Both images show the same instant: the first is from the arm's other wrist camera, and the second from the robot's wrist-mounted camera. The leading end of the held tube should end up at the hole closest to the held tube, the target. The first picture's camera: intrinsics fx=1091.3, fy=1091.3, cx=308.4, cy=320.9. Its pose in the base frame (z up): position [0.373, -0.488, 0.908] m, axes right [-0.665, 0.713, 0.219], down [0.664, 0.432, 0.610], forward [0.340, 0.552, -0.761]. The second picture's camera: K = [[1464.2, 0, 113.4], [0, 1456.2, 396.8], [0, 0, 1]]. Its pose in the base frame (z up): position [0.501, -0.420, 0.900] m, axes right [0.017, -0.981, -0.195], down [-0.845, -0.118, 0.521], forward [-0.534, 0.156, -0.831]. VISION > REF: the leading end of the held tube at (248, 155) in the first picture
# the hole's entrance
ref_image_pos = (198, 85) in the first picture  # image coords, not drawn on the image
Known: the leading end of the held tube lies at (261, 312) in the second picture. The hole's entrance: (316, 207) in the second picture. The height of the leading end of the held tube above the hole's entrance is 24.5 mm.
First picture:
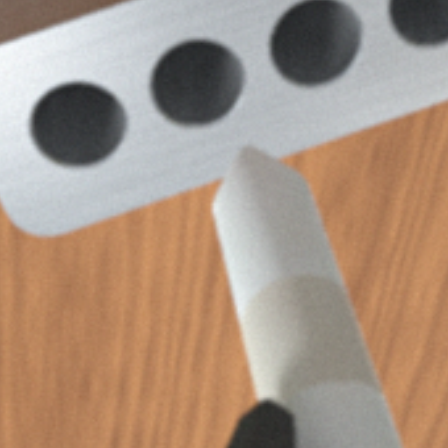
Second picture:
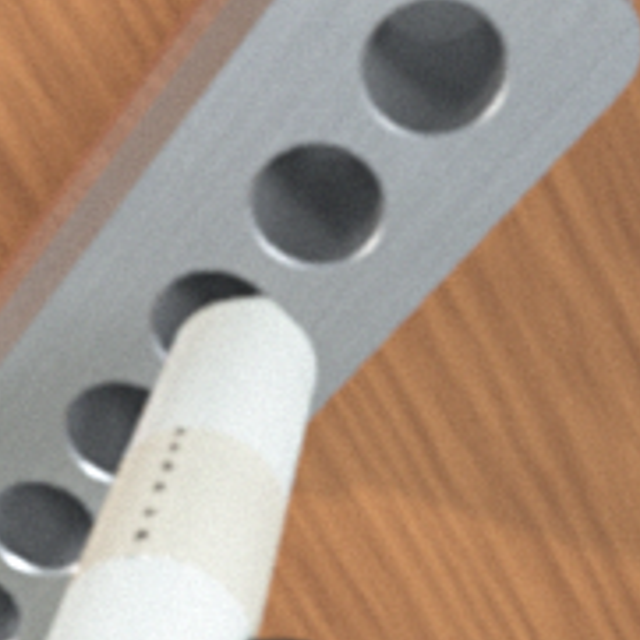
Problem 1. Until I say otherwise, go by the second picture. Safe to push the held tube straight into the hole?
No. Tilt the held tube's back end 2° to the right and 3° further from the camera, pivoting on its tip. Shift the held tube 4 mm to the right and 3 mm nearer to the camera. Then slide it straight in.
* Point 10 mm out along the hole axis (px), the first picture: (206, 111)
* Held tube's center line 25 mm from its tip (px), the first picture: (276, 250)
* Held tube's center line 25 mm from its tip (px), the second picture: (225, 419)
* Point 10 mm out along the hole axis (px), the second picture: (309, 241)
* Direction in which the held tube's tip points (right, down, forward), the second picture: [0.22, -0.47, 0.85]
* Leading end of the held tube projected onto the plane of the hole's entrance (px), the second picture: (282, 221)
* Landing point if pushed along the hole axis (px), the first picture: (224, 87)
